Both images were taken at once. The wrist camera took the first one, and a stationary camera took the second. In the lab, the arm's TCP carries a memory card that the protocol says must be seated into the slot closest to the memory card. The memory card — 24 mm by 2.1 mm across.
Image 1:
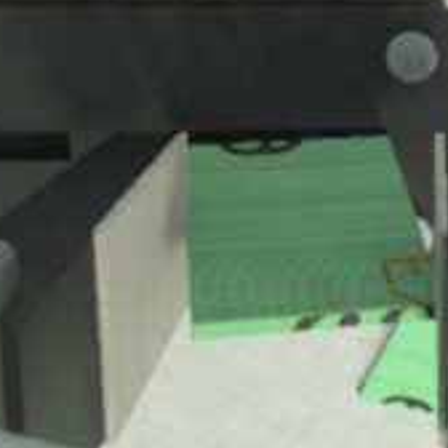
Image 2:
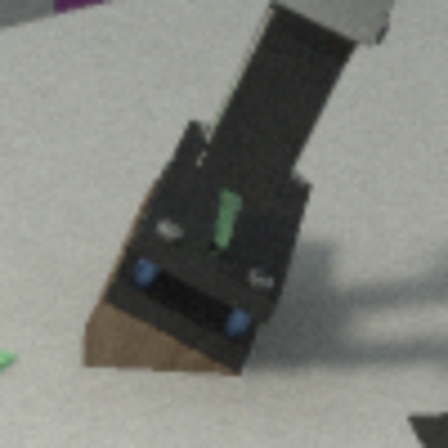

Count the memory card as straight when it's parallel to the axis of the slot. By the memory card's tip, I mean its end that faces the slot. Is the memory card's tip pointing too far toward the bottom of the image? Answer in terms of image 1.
No

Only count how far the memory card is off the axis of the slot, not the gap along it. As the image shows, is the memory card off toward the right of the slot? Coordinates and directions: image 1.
Yes

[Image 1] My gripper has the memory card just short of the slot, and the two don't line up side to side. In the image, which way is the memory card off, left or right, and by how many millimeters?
Right, 1.1 mm

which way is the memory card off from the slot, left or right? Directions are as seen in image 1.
right

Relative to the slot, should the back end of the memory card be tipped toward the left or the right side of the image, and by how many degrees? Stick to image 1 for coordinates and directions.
Toward the left side, 7 degrees

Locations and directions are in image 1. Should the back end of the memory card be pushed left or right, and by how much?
Left, 7°

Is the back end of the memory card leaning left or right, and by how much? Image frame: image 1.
Right, 7°
